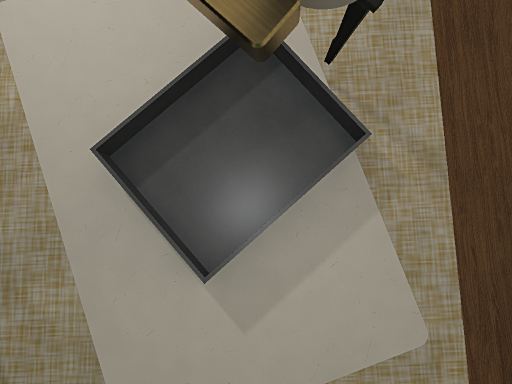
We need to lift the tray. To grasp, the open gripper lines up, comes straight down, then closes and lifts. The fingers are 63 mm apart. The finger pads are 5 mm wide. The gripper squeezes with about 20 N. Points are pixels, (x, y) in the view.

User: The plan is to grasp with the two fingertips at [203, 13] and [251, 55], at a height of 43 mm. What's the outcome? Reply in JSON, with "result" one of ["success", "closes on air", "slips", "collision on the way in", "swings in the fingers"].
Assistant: {"result": "closes on air"}
